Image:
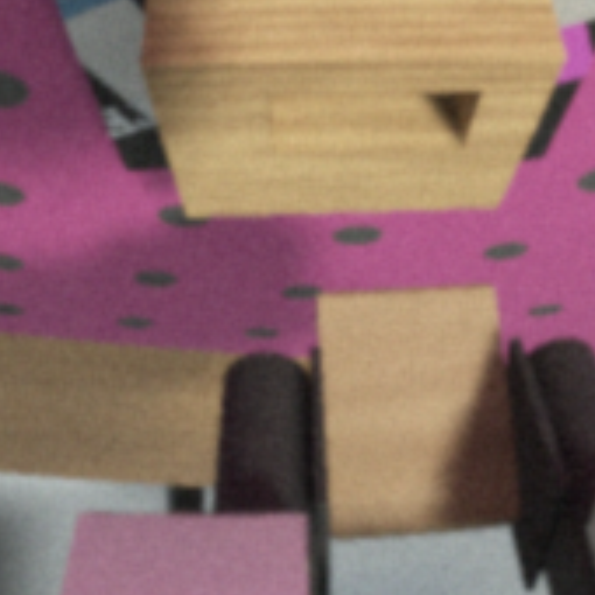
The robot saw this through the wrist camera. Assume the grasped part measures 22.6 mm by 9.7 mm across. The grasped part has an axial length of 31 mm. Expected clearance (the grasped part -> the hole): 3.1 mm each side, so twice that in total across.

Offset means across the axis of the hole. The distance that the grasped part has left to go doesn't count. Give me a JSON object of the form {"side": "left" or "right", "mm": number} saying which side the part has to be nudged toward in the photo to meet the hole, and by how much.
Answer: {"side": "left", "mm": 2.2}
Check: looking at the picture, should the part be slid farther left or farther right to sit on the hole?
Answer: Farther left
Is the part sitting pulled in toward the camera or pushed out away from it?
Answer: Pushed out away from the camera, 3.8 mm.
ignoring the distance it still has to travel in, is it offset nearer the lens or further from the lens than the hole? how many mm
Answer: further from the lens, 3.8 mm
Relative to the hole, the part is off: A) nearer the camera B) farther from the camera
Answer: B
